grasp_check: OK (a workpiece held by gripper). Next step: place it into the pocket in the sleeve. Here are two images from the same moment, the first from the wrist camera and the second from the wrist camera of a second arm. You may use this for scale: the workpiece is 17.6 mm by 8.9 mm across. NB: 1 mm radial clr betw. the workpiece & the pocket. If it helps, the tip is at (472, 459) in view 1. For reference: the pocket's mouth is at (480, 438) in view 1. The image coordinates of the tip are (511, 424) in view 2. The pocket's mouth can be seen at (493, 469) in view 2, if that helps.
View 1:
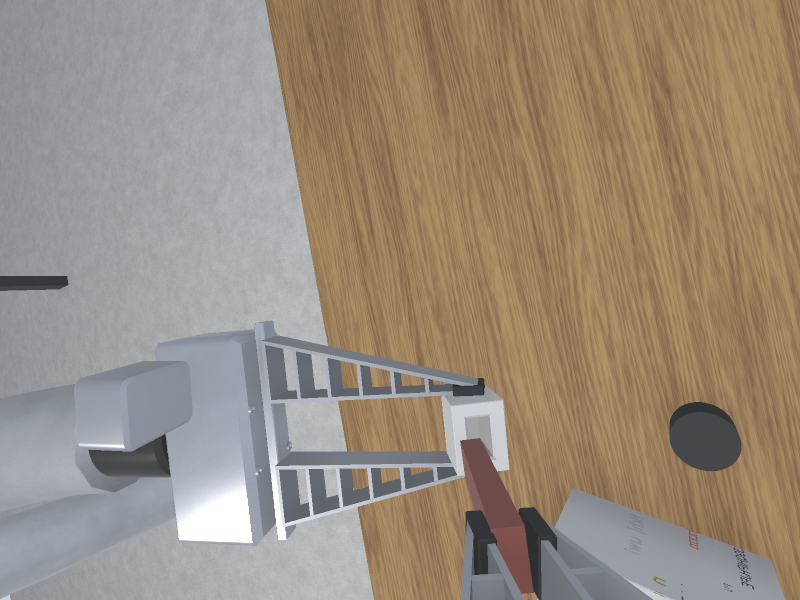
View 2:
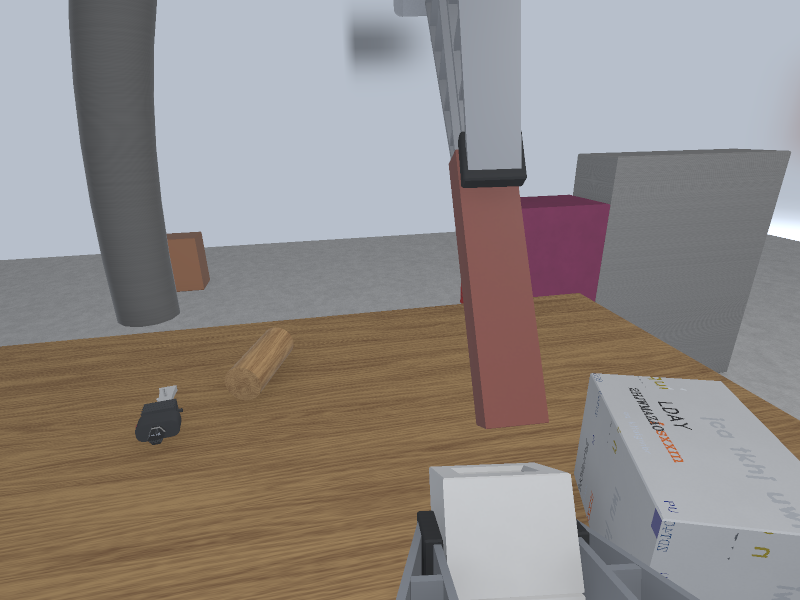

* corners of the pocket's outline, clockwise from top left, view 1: (467, 418), (490, 416), (494, 457), (471, 460)
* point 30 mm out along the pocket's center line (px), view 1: (499, 463)
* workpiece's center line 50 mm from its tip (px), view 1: (492, 510)
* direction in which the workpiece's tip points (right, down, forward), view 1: [0.05, 0.01, 1.00]
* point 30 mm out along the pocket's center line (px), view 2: (485, 364)
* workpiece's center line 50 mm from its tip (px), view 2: (491, 249)
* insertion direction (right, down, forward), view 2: [0.03, 0.97, -0.24]
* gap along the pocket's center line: 12.6 mm
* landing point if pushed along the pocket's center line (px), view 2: (516, 472)
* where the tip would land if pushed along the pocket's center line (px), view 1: (466, 448)

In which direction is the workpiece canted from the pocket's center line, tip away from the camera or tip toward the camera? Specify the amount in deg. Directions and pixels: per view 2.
away, 6 degrees

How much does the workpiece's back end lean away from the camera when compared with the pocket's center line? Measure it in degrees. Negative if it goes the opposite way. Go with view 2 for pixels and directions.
-6

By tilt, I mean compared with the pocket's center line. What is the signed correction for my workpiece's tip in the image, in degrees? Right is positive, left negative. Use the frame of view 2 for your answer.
-2°

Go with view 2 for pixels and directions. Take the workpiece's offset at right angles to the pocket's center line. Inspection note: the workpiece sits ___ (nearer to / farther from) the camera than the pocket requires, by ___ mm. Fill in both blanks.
Nearer to, 5.7 mm

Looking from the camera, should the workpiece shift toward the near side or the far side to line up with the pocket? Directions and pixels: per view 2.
Far side

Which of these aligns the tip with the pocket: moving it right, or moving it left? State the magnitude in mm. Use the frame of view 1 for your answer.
right, 6.7 mm

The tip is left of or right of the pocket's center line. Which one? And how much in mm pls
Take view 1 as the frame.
left, 6.7 mm
